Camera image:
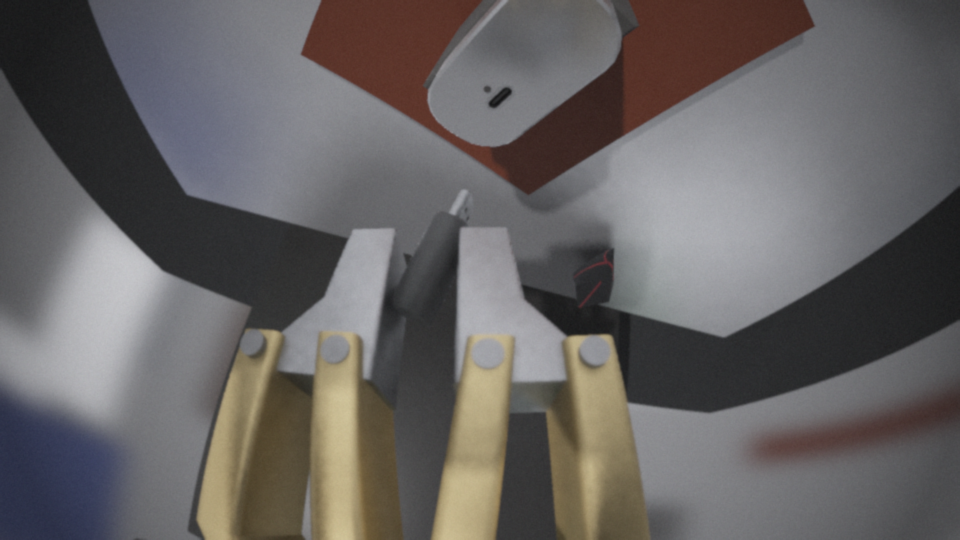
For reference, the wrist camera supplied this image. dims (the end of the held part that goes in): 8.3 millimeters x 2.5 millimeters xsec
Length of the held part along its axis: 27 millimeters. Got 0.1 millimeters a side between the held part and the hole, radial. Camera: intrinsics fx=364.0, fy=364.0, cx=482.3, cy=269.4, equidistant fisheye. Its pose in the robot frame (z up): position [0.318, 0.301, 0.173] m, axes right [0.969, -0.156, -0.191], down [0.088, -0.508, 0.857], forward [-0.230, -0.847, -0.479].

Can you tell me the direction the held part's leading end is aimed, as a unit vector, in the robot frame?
[0.22, 0.10, -0.97]
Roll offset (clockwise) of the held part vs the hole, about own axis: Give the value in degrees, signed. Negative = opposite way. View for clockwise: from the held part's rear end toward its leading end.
-37
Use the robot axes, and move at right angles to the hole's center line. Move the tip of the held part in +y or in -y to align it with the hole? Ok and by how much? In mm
+y, 4.4 mm
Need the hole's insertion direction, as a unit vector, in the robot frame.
[0.00, 0.00, -1.00]
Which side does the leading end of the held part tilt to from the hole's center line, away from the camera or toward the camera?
Toward
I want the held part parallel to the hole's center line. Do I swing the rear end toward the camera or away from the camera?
Toward
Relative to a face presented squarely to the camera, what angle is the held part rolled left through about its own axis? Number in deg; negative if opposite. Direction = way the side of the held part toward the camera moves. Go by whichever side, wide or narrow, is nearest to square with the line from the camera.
19
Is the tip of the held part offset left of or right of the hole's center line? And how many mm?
Left, 0.4 mm
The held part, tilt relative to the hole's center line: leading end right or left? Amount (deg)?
Right, 10°
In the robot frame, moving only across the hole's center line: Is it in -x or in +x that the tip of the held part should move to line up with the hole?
+x
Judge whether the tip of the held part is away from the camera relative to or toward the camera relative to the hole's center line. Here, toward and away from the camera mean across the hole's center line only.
Away
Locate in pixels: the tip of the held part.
(467, 200)
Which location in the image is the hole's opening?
(500, 97)
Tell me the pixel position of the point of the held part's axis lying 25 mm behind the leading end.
(415, 306)
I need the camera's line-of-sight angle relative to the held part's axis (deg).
62°
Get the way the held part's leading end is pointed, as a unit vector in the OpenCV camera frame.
[0.38, -0.86, 0.33]
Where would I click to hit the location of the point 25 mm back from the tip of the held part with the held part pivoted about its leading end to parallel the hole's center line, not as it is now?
(437, 307)
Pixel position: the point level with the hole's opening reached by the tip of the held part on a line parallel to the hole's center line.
(494, 111)
